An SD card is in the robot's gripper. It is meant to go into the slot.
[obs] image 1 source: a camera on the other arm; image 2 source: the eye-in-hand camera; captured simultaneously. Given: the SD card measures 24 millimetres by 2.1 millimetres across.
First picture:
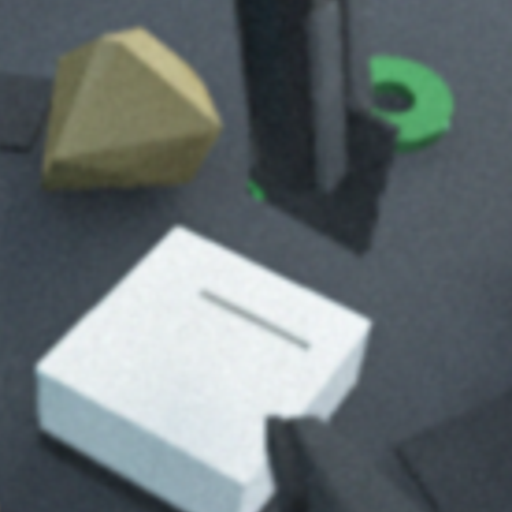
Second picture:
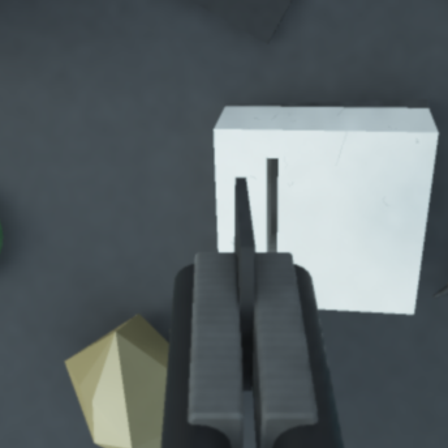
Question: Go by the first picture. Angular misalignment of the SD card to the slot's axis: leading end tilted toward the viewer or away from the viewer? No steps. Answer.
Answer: away

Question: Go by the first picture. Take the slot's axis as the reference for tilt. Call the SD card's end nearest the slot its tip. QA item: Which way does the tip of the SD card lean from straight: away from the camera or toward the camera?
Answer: The tip leans 10° away from the camera.

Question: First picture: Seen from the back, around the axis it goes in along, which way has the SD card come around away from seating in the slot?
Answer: Clockwise

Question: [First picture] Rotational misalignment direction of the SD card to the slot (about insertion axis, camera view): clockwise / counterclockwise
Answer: clockwise

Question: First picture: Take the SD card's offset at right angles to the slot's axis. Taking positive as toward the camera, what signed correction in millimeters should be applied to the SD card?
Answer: +1.5 mm

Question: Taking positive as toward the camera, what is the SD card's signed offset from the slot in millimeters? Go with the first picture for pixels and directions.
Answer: -1.5 mm

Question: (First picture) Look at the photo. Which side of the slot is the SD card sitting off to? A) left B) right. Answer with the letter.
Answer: B
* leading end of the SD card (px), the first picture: (307,221)
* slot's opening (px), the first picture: (254,319)
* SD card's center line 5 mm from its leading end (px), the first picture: (310,203)
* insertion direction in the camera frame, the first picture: [-0.03, 0.63, 0.77]
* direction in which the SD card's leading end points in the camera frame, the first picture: [-0.01, 0.49, 0.87]
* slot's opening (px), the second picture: (272,210)
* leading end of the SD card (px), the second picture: (239,237)
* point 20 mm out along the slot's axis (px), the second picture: (263,253)
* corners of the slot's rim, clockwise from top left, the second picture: (266,157), (278,157), (277,258), (266,258)
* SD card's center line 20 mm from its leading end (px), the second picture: (243,286)
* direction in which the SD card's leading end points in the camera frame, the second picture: [0.00, -0.43, 0.90]
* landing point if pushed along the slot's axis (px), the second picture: (253,186)
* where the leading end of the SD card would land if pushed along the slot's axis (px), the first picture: (290,319)

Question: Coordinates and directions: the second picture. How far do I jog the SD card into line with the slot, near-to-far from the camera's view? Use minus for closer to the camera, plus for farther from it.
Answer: +4.5 mm

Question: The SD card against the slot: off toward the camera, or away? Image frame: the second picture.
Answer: toward the camera
